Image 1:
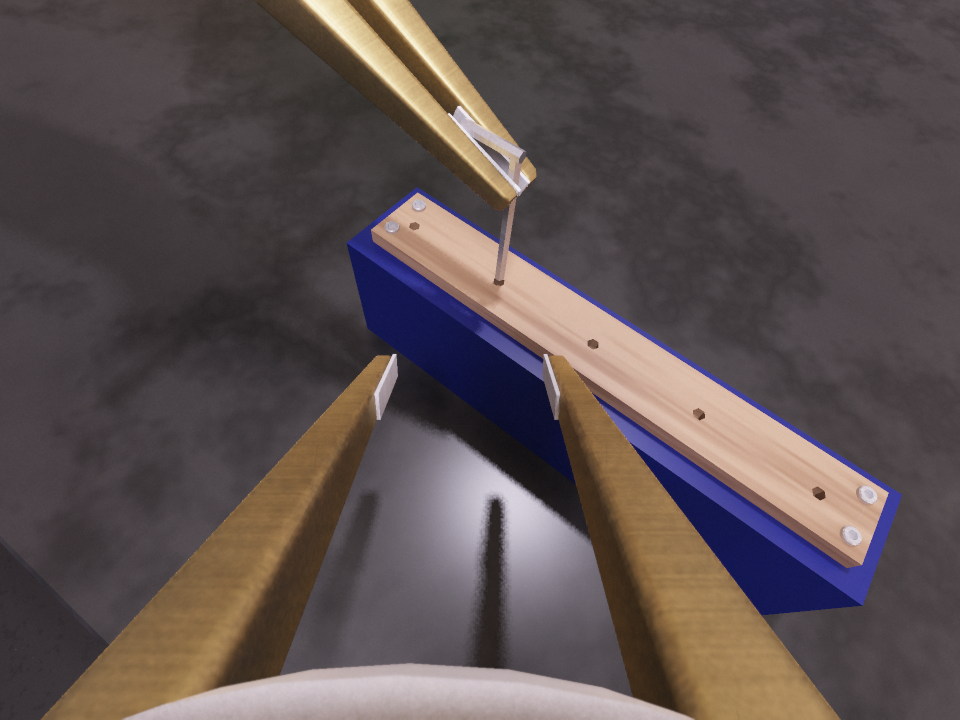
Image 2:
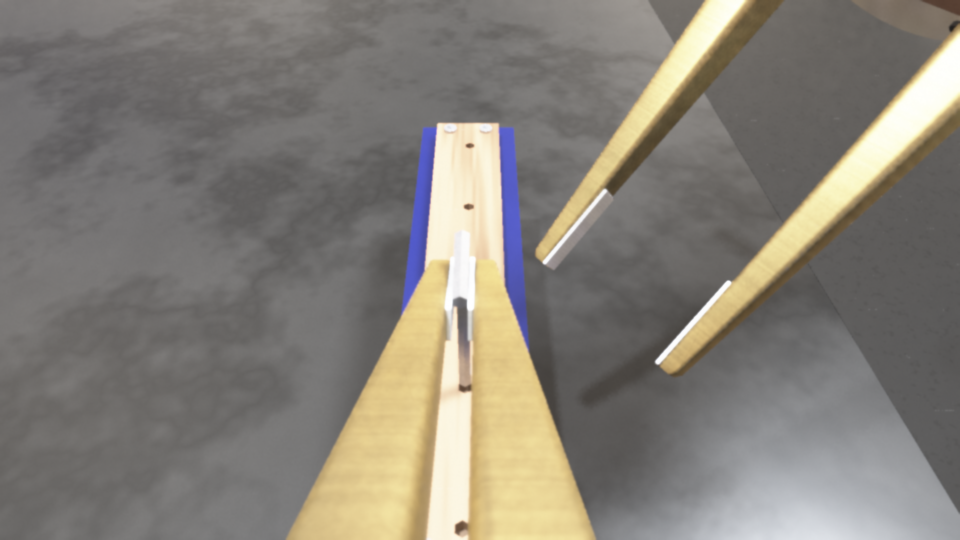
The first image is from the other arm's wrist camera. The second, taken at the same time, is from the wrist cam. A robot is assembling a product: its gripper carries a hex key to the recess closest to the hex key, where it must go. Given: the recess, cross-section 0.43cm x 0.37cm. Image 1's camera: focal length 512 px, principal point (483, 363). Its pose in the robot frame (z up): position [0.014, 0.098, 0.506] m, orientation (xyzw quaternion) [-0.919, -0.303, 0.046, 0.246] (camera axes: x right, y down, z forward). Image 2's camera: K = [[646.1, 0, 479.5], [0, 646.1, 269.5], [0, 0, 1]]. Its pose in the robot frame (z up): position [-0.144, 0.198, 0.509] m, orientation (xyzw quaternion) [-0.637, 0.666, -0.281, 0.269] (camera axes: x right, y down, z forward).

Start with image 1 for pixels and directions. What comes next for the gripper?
It's lined up and straight, so guide it straight in.
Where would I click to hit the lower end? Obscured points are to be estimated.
(499, 277)
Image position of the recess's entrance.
(498, 281)
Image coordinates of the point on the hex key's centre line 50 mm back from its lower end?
(516, 158)
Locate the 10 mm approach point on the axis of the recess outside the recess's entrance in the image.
(501, 263)
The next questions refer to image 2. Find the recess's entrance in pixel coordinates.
(465, 387)
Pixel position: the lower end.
(465, 381)
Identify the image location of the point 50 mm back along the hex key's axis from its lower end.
(462, 245)
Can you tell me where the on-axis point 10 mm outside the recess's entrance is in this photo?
(464, 365)
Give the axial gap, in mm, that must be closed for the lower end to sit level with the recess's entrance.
3 mm
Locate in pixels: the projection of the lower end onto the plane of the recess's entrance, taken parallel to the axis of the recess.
(465, 387)
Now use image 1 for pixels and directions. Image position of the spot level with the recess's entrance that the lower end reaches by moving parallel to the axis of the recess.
(498, 281)
